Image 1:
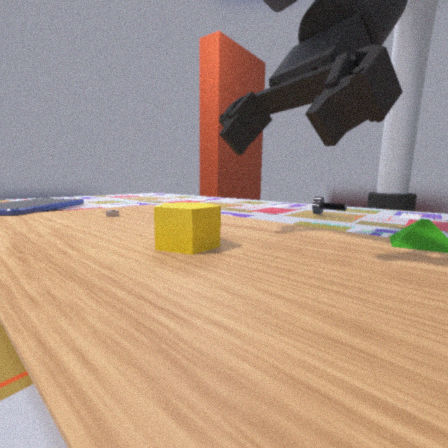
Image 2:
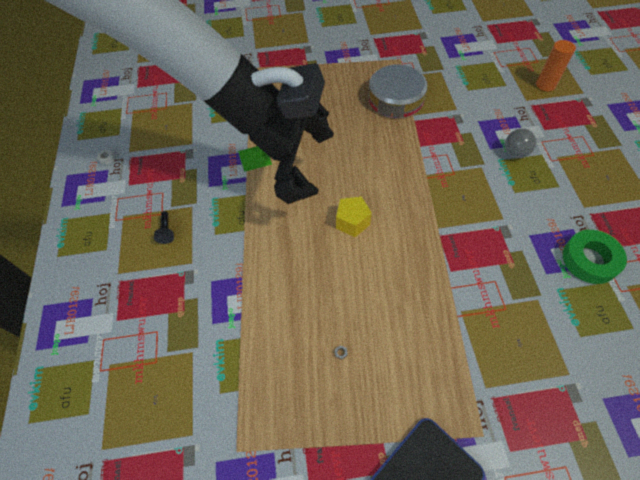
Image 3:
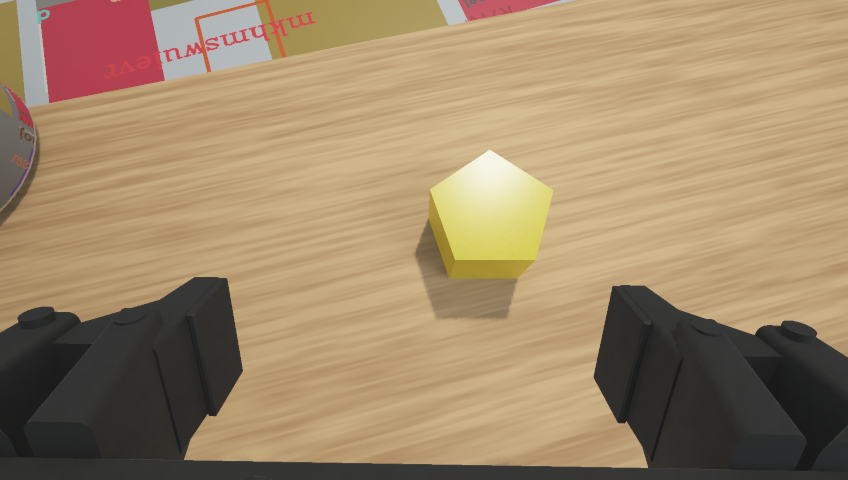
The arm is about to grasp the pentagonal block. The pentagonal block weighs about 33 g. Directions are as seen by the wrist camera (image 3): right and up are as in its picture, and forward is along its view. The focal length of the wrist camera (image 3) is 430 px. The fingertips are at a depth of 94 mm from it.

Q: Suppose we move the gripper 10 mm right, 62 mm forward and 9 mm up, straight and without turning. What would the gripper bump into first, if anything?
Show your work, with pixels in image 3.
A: Path of the gripper's tip: (419, 329) to (449, 269)
Height above the table: 73 mm to 17 mm
Nothing is in the way.
Answer: Nothing

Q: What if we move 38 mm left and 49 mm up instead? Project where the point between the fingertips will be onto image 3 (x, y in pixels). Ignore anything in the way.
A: (244, 106)

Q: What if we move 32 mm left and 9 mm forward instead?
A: (286, 322)

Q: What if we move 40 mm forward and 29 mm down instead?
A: (420, 394)

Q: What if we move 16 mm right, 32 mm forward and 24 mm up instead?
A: (476, 225)

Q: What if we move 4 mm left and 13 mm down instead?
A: (401, 388)

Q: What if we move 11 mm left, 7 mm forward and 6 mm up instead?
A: (372, 296)

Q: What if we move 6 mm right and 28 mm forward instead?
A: (440, 308)
